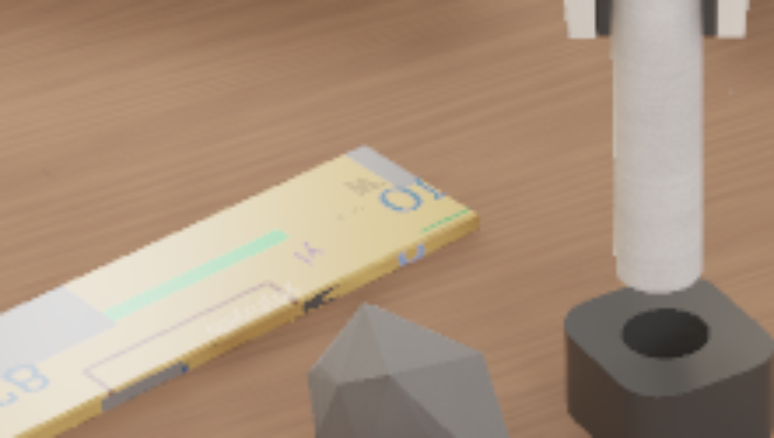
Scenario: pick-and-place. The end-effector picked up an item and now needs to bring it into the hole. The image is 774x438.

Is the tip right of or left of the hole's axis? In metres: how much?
0.001 m left
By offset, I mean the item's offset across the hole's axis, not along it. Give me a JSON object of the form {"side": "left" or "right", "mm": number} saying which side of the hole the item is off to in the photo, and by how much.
{"side": "left", "mm": 1}
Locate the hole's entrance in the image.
(665, 333)
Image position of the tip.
(659, 268)
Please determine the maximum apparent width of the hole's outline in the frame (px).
88
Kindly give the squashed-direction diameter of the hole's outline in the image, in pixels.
50
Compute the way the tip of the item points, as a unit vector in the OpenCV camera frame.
[0.03, 0.79, 0.62]
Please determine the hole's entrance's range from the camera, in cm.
64.8 cm
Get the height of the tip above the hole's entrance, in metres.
0.011
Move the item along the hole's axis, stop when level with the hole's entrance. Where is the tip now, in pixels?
(659, 322)
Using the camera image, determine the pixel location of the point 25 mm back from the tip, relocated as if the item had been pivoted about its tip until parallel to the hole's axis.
(657, 141)
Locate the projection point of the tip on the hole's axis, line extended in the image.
(665, 279)
